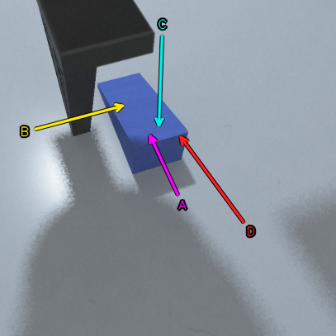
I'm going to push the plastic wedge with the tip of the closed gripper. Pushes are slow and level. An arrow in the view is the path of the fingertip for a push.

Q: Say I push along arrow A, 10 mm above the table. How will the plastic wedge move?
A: It slides along with almost no turn.
